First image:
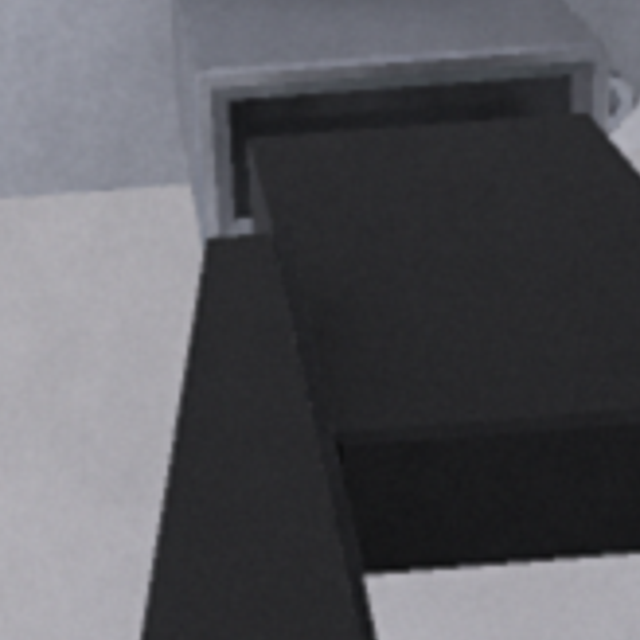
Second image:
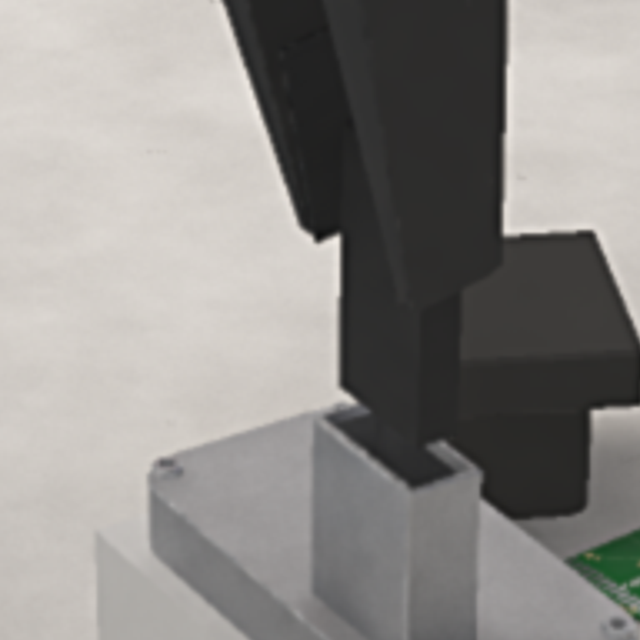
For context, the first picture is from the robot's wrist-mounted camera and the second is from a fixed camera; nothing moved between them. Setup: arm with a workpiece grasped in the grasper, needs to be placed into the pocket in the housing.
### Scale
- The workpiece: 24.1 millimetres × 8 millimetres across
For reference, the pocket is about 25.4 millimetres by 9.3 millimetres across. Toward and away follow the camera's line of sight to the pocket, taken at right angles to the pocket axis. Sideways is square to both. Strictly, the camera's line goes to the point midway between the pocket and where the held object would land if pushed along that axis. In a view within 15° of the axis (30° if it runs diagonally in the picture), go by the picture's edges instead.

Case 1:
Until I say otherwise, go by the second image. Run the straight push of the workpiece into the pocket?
Yes. It's lined up and straight, so push it straight in.
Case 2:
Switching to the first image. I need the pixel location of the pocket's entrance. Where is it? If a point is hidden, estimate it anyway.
(404, 153)
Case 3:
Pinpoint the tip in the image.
(417, 177)
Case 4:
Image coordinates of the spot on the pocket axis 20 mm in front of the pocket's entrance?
(451, 246)
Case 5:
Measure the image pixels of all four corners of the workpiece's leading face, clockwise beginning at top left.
(254, 142), (579, 118), (577, 211), (258, 235)
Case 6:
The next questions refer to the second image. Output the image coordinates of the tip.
(396, 413)
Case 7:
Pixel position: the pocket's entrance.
(395, 442)
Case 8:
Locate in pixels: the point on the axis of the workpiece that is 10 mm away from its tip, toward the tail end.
(398, 360)
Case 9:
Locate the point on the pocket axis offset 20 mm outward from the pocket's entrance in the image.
(397, 337)
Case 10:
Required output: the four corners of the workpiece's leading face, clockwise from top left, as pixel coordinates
(341, 389), (376, 379), (452, 437), (417, 448)
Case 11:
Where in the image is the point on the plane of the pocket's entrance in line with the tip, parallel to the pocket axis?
(396, 442)
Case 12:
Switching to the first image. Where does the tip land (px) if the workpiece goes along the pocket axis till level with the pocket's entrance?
(405, 153)
